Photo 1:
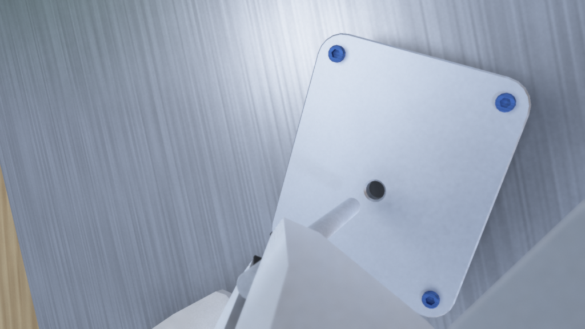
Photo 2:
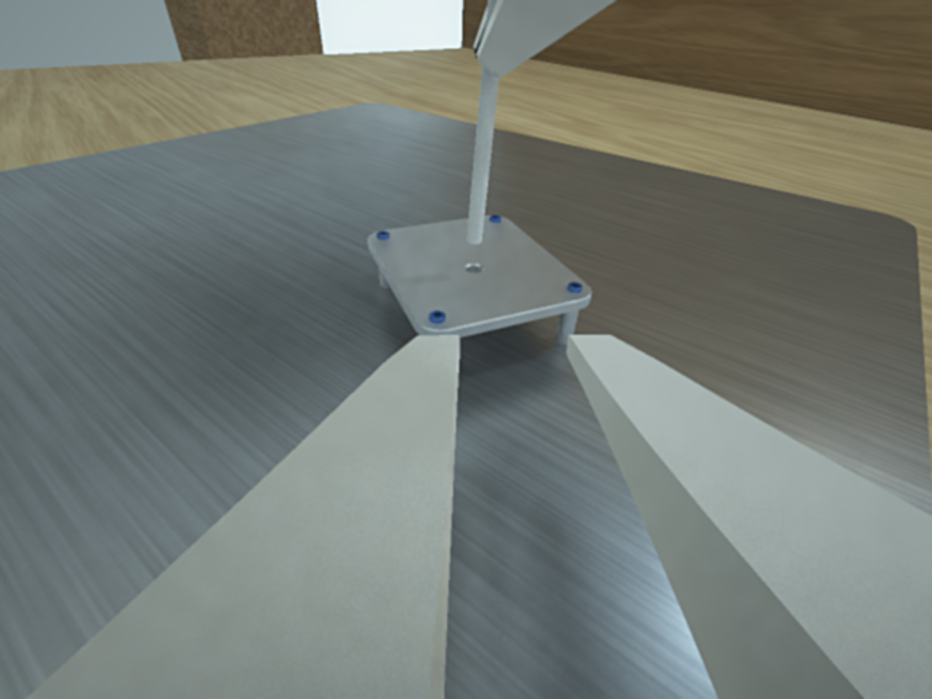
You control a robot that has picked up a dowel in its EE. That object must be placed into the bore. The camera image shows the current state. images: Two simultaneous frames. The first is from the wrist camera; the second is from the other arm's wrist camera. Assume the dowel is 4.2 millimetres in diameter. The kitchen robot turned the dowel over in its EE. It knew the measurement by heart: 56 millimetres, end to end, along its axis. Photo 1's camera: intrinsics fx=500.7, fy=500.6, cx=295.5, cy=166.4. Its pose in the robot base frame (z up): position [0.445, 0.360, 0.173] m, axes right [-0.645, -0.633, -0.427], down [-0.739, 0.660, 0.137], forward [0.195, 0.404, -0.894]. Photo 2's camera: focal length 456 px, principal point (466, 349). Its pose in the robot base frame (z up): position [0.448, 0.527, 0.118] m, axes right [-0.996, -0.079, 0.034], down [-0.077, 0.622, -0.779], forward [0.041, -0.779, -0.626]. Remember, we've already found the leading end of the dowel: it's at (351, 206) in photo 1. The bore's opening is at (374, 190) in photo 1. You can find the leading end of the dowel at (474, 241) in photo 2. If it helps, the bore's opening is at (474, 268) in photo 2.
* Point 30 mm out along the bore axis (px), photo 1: (332, 217)
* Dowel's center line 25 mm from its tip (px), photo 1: (319, 231)
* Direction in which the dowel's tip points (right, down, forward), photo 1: [0.36, -0.13, 0.93]
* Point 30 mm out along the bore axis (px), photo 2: (479, 166)
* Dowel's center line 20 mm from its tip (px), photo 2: (481, 168)
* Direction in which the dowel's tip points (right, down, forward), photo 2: [-0.08, 0.81, 0.57]
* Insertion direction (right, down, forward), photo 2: [-0.03, 0.78, 0.63]
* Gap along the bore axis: 10 mm
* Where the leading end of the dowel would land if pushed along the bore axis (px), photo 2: (472, 273)
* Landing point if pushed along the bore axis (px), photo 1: (364, 197)
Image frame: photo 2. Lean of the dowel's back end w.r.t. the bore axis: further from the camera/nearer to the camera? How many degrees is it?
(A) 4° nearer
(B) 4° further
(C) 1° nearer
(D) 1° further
B
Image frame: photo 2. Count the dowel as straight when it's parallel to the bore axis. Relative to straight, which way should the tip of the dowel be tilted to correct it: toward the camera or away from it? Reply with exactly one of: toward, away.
away
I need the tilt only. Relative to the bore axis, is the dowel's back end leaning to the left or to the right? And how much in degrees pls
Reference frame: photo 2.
3° right
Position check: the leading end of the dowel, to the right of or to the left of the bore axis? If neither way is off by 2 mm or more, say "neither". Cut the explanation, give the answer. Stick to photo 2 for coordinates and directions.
neither
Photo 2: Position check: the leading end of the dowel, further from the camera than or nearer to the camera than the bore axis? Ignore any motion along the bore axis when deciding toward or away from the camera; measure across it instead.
Nearer
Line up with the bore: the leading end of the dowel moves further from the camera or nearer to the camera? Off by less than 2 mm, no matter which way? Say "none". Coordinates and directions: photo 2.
Further
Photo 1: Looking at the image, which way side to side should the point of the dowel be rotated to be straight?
Right
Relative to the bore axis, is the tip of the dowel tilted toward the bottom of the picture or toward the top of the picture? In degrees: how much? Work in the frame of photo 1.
1° down
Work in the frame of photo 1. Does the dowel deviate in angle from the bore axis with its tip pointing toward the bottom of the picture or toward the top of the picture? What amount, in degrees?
1° down
